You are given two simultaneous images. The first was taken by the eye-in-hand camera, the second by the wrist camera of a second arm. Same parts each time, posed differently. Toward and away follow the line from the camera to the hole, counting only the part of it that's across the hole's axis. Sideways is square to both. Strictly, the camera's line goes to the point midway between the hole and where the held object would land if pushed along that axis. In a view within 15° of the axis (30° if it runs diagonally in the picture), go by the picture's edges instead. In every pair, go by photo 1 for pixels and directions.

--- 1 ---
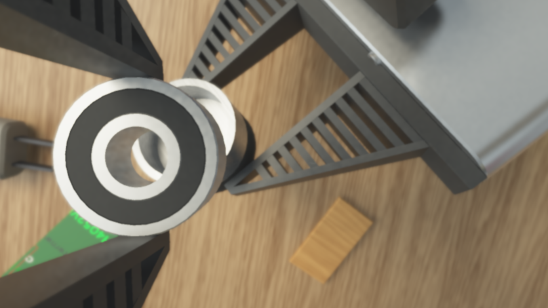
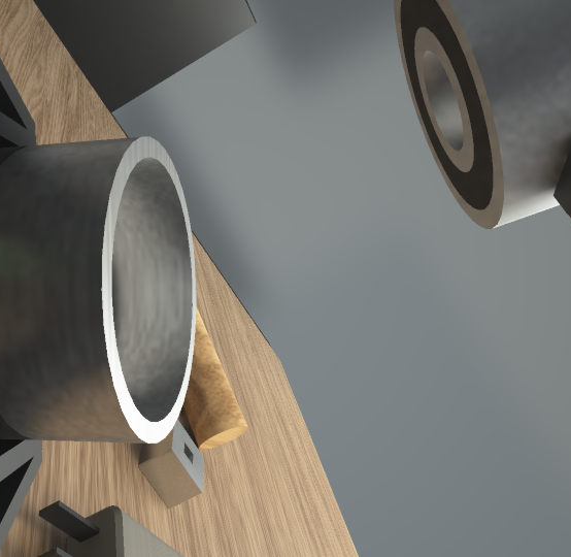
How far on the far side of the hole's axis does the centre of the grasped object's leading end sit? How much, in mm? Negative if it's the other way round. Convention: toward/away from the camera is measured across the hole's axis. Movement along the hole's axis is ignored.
-16.5
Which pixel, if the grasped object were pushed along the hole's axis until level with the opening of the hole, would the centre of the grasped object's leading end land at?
(213, 178)

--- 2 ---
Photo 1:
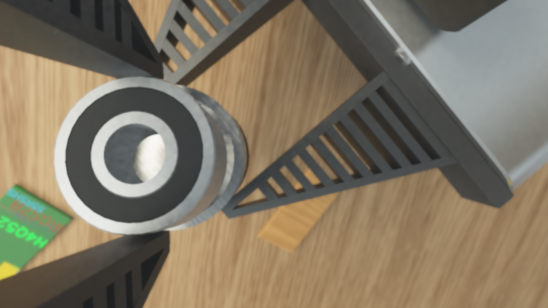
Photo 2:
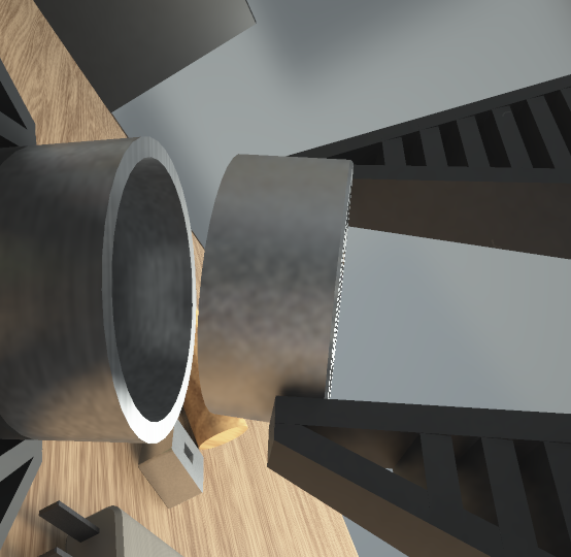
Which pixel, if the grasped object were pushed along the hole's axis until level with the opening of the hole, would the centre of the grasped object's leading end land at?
(170, 159)

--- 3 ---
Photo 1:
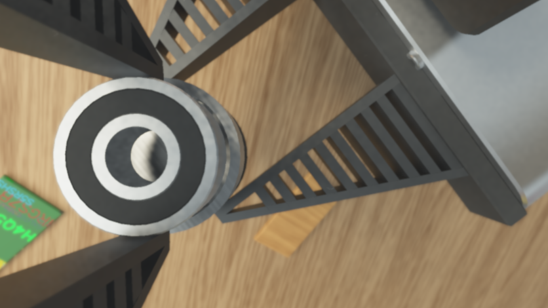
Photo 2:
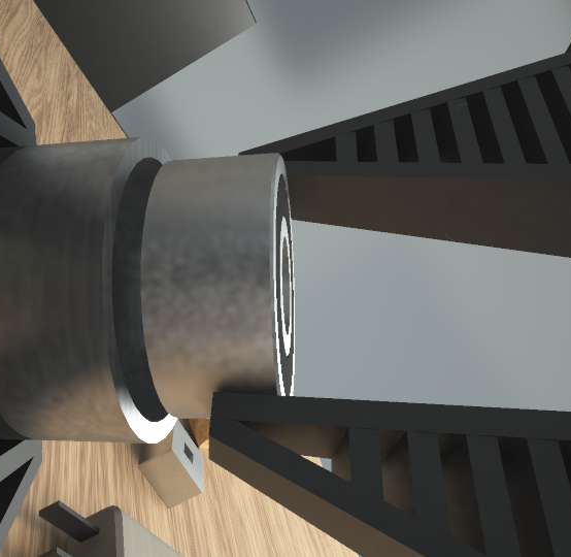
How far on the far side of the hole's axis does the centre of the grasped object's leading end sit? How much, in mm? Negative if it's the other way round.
0.0
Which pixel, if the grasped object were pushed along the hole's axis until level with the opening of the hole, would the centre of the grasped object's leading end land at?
(161, 156)
